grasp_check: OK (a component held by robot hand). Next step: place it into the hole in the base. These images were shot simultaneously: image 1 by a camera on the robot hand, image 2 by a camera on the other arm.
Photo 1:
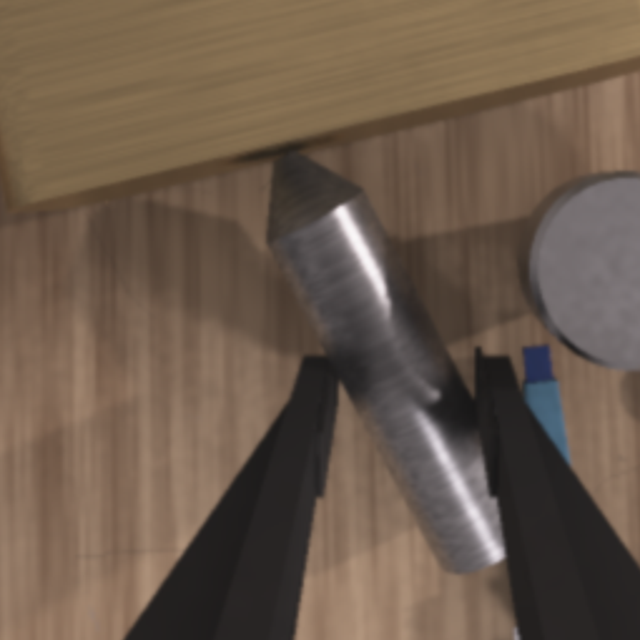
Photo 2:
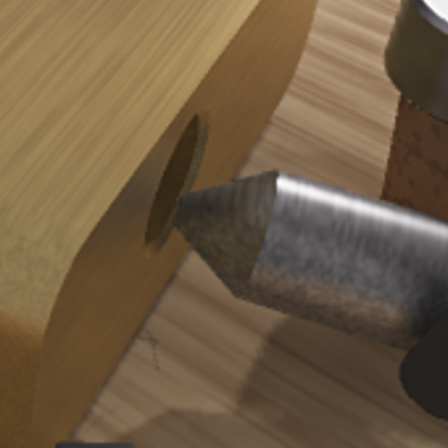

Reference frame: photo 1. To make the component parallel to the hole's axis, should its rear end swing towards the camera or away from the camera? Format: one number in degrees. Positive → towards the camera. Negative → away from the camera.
6
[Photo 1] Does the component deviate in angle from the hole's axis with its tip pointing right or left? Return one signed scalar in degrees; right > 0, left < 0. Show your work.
Tip at (284, 156)
50 mm back along its center line: (433, 438)
If it were straight, that would be at (360, 481)
The difference has a component of 82.2 px right
At about 6.58 px/mm, that's 82.2 / 6.58 = 12.5 mm
Its rear end leans asin(12.5 / 50) = 14° that way, so its tip points left
Answer: -14
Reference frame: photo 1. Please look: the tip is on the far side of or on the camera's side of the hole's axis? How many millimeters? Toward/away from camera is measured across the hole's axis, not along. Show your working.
Photo 1: tip at (284, 156), hole at (283, 149)
Photo 2: tip at (176, 209), hole at (177, 183)
Let g be the gap along the axis, d the offset away from photo 1's camera, and s the offset to the right in photo 1
s ≈ -0.2 mm
In photo 1 it looks 0.9 mm out along the axis: 1.0 g + 0.07 d = 0.9
In photo 2 it looks 3.1 mm across the axis (down is positive): 0.82 d - 0.57 s = 3.1
Solving: g = 0.6 mm, d = 3.6 mm
Answer: 3.6 mm to the far side
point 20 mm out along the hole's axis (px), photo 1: (314, 281)
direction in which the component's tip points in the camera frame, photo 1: [-0.46, -0.89, -0.06]
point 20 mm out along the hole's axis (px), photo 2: (336, 243)
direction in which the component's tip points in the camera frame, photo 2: [-0.95, -0.29, 0.13]
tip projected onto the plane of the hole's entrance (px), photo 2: (171, 207)
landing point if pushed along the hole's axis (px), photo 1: (283, 151)
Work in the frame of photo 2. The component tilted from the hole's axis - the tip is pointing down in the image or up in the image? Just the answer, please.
down
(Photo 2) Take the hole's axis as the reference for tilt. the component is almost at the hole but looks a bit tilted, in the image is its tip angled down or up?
its tip is angled down.
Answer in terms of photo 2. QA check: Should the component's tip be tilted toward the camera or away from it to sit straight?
The tip should be tilted 15° away from the camera.
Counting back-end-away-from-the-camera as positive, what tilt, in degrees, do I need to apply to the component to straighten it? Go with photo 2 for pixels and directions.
-15 degrees
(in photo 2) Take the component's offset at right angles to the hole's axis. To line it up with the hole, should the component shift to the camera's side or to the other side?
the camera's side
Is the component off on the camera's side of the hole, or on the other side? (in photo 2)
the other side
